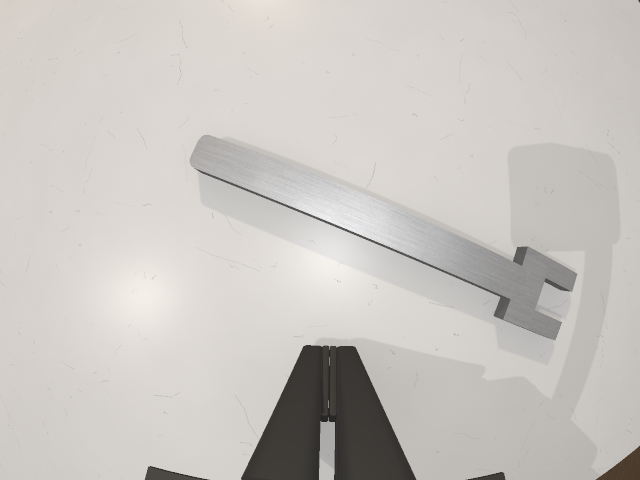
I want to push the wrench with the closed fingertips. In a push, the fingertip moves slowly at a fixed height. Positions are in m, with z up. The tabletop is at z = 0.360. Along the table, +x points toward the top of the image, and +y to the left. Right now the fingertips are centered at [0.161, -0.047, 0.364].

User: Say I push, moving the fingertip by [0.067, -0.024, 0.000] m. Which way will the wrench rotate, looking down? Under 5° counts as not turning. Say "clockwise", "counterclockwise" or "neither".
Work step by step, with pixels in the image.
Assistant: The push goes from [329, 350] to [395, 162].
In the image, it goes mostly up.
The center of mass is at [419, 240].
The push's line passes left of the center of mass.
Pushing up, left of the center of mass, turns it clockwise.
Answer: clockwise

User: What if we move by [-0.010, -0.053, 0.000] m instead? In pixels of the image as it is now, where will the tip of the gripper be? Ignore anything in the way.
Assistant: [466, 366]

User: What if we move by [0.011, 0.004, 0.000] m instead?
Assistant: [318, 320]

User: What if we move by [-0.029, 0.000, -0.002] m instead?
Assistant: [328, 418]

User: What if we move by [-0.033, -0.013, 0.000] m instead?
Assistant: [361, 428]

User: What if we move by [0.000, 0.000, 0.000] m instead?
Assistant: [329, 350]
